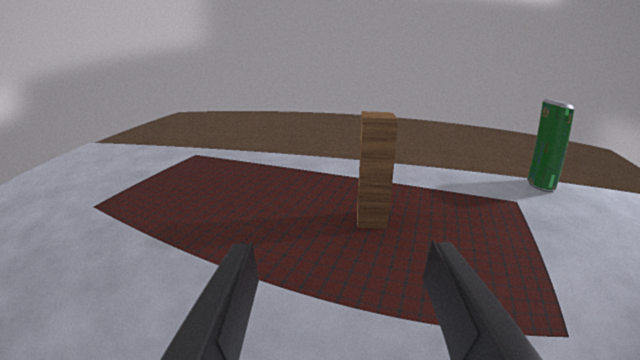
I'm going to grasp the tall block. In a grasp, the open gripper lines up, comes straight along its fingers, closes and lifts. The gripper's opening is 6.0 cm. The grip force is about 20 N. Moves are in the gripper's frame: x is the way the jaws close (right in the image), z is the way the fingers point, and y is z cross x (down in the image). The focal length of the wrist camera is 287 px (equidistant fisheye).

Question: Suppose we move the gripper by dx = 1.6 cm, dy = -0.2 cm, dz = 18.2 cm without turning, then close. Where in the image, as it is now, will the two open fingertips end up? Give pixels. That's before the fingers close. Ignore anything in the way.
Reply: (316, 129) and (380, 129)

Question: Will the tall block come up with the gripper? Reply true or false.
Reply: false

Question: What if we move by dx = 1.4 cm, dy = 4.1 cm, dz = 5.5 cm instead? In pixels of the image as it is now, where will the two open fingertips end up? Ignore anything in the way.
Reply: (308, 255) and (409, 253)

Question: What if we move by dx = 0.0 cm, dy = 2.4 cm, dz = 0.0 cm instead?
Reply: (264, 307) and (414, 305)
